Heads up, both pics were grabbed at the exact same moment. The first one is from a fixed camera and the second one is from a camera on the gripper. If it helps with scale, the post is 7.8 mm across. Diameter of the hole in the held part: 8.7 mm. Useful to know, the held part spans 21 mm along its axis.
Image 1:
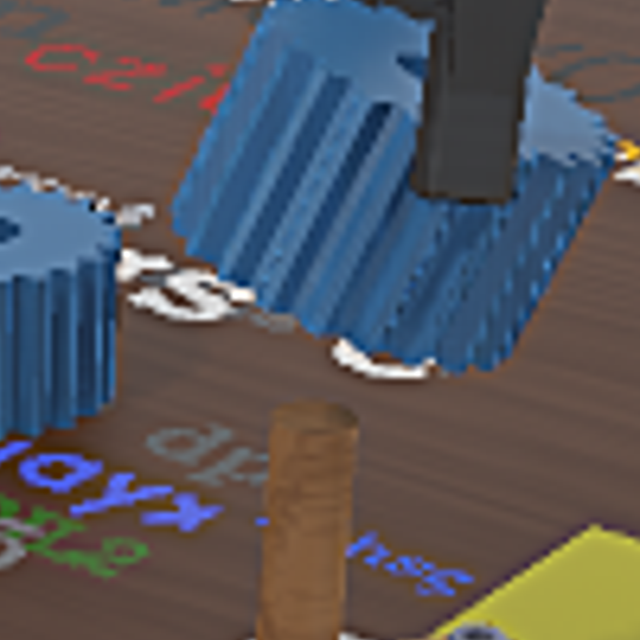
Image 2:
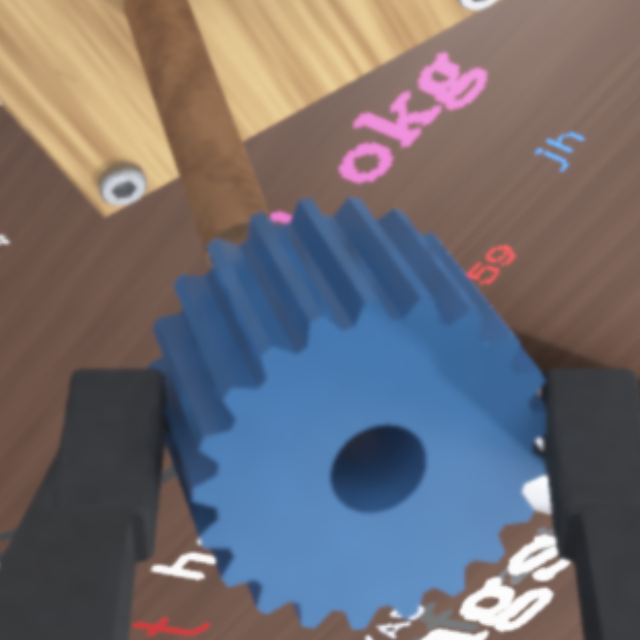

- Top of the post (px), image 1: [314, 417]
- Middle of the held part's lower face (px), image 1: [338, 279]
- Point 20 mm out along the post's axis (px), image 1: [329, 220]
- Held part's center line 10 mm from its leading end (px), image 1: [386, 184]
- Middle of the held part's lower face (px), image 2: [313, 350]
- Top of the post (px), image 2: [242, 248]
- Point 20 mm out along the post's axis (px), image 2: [296, 399]
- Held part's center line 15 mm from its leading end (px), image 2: [358, 432]
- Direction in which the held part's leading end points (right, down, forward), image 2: [-0.28, -0.32, 0.91]
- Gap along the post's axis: 15.4 mm
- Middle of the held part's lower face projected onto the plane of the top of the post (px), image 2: [270, 237]
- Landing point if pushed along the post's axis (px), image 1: [326, 431]
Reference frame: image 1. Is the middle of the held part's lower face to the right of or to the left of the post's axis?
Right
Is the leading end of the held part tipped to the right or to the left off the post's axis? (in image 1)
Left
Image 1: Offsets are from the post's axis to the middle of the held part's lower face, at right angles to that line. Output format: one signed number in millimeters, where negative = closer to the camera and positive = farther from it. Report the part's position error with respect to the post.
-2.9
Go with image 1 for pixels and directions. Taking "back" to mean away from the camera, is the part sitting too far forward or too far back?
too far forward
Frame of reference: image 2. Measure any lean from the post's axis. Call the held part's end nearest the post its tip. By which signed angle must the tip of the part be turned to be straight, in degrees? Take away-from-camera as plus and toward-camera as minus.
-21°
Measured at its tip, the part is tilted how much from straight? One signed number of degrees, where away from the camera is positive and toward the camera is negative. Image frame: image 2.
+21°
